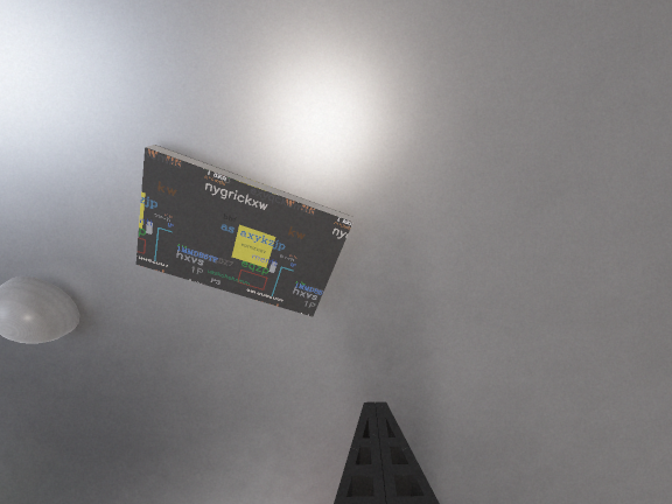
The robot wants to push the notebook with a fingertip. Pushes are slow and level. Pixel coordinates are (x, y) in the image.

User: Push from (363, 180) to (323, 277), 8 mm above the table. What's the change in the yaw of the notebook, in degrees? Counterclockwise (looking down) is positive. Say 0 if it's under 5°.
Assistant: -31
